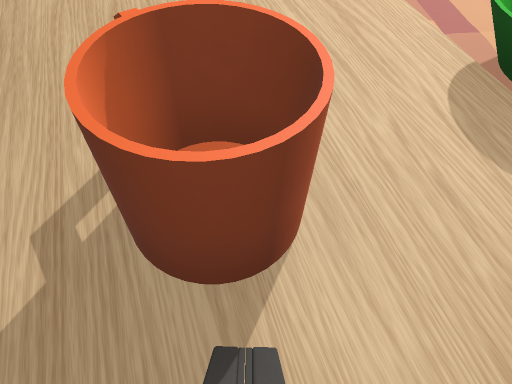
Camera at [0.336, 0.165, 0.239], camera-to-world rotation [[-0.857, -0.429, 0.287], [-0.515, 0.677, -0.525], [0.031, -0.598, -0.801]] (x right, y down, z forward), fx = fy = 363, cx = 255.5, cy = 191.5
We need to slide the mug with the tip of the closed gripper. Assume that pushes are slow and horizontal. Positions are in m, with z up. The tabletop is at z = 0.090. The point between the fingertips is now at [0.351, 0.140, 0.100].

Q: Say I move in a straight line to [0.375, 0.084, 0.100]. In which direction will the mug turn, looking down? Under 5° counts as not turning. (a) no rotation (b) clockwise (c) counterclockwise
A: c

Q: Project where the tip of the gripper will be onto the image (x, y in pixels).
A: [265, 218]

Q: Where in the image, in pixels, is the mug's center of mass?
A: [205, 151]

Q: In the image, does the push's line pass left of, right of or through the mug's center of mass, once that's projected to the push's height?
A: Right of it

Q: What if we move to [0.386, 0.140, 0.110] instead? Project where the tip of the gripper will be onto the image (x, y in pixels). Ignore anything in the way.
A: [161, 298]
